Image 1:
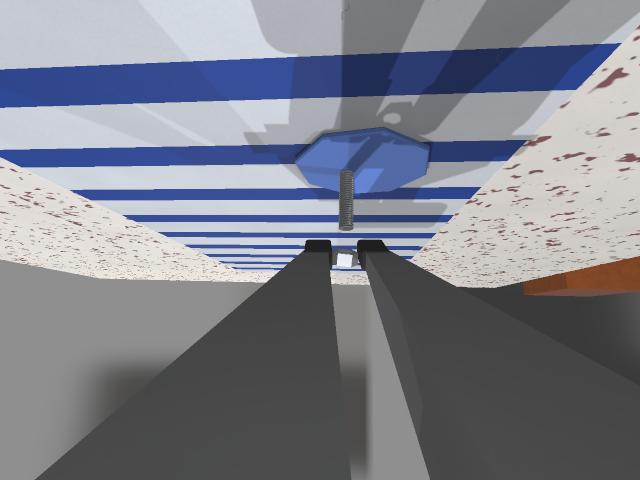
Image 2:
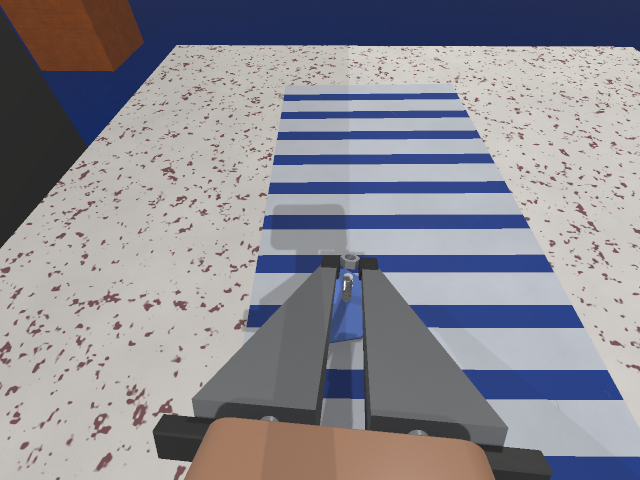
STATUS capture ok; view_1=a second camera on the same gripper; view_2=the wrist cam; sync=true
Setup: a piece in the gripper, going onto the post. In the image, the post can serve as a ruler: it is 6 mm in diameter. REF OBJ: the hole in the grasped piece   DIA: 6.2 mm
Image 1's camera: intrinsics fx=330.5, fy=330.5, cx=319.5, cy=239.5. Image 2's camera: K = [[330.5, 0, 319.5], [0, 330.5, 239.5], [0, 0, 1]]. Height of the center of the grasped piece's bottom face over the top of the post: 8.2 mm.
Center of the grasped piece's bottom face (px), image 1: [345, 251]
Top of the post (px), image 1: [346, 229]
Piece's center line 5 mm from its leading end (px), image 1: [343, 263]
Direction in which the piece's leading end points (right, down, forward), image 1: [0.09, -0.98, -0.17]
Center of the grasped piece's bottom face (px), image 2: [349, 265]
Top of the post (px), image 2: [348, 276]
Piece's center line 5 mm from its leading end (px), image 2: [350, 257]
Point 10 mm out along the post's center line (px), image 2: [349, 266]
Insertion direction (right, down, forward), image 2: [0.01, 0.65, 0.76]
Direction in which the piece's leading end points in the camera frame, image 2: [-0.09, 0.89, 0.45]
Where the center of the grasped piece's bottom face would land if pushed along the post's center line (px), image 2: [348, 273]
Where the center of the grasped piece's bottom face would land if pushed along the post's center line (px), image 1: [345, 230]
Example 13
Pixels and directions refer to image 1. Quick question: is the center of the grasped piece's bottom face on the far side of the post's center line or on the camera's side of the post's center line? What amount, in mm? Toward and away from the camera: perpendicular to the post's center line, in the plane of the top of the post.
Far side, 2.6 mm
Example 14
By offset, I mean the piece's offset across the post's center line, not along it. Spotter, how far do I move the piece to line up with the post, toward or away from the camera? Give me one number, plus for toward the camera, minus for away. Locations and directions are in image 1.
+2.6 mm
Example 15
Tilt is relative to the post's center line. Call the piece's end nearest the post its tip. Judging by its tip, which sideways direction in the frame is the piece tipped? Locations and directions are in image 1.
Right
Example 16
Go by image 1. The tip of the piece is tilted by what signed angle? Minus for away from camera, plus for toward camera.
+23°
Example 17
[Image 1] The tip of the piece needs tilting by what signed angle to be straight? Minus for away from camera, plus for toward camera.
-23°
